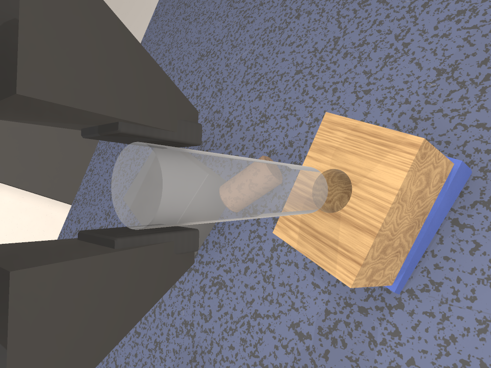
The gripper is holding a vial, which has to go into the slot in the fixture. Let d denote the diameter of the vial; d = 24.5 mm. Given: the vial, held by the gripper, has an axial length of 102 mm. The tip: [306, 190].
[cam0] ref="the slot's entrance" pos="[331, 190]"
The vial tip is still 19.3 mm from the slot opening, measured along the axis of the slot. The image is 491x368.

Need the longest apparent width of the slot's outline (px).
45 px
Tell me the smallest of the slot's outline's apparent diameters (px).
39 px
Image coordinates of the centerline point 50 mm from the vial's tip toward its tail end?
[248, 188]
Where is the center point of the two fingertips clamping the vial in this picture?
[180, 186]
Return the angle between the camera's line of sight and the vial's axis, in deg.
27 degrees
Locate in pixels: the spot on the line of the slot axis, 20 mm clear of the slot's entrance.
[310, 184]
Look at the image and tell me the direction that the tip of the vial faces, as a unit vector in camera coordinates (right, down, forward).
[0.61, 0.03, 0.79]
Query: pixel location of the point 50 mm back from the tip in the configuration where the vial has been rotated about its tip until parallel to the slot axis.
[238, 169]
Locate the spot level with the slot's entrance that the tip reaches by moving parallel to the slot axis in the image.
[326, 196]
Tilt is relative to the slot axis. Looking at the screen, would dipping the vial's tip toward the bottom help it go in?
Yes
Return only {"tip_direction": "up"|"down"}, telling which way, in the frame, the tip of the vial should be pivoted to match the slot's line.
{"tip_direction": "down"}
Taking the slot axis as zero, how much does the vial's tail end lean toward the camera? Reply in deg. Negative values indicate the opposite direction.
10
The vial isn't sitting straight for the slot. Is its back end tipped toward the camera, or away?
Toward
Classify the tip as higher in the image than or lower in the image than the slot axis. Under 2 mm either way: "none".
lower
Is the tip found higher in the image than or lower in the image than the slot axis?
lower
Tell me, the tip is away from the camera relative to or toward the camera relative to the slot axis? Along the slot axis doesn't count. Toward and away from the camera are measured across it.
away
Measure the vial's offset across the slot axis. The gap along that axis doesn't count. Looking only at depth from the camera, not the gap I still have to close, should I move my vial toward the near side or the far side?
Toward the near side.
